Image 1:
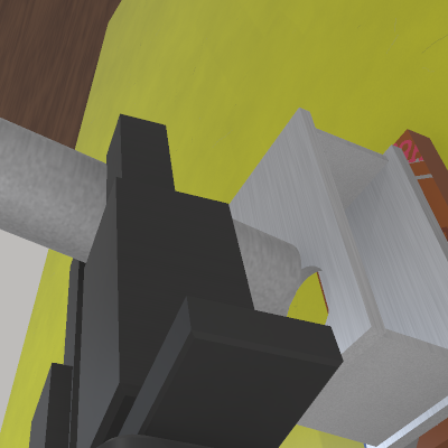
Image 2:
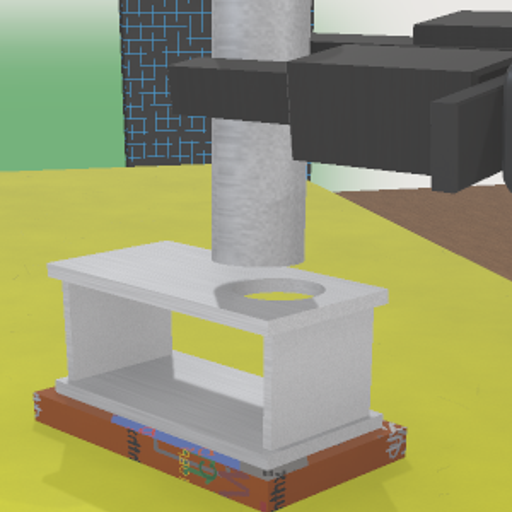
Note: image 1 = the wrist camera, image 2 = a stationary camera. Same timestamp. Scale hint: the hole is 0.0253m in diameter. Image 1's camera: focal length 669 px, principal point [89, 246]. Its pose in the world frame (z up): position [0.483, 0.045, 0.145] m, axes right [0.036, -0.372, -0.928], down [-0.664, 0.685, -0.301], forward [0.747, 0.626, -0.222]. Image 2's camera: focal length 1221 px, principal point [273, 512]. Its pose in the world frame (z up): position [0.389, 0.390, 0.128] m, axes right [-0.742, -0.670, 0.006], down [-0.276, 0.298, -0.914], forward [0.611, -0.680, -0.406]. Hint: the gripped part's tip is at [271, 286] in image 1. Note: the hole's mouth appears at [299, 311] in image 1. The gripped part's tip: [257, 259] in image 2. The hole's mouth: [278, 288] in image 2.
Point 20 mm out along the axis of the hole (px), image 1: [233, 290]
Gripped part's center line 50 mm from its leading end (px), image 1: [106, 217]
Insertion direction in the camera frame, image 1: [0.93, 0.30, 0.22]
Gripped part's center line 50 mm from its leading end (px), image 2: [260, 63]
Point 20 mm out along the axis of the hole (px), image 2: [279, 213]
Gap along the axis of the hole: 7 mm
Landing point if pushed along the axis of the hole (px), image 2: [257, 284]
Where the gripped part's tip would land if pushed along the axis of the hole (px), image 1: [293, 293]

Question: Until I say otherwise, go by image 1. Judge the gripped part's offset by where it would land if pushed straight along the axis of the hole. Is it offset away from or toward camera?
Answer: Away

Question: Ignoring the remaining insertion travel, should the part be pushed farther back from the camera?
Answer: No.

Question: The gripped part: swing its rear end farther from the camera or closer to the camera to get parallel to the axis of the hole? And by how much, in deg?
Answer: Farther, 1°

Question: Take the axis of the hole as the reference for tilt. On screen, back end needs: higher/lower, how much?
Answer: Lower, 4°

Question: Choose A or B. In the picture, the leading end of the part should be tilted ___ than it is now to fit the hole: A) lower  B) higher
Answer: B

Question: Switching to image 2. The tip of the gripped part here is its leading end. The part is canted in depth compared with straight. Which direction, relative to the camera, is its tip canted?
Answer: Toward the camera

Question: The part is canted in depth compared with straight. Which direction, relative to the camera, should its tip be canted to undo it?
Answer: Away from the camera
